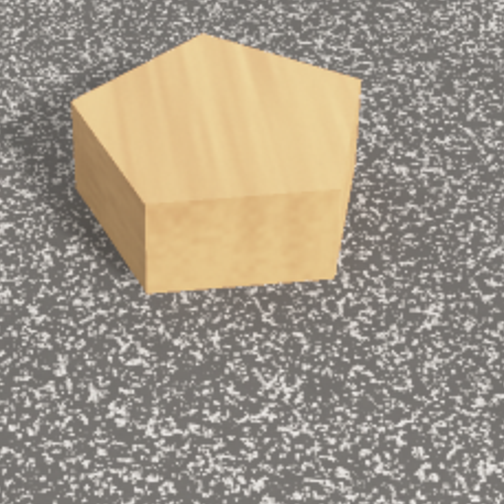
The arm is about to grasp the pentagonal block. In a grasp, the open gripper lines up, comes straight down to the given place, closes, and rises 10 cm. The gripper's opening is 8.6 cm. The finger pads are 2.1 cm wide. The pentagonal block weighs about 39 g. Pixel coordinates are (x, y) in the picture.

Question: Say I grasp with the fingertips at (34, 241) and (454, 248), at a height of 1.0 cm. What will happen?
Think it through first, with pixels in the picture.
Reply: Way in: clear.
The fingers overlap it by 1.4 cm from their tips.
Width at the pads: 4.6 cm
Once gripped, the pads press on it about 20° from head-on.
Weight: about 39 g
Center of mass: (223, 162), 2.4 cm horizontally from the middle of where it's gripped
The pads can hold that.
Answer: It's held firmly, and lifts cleanly.
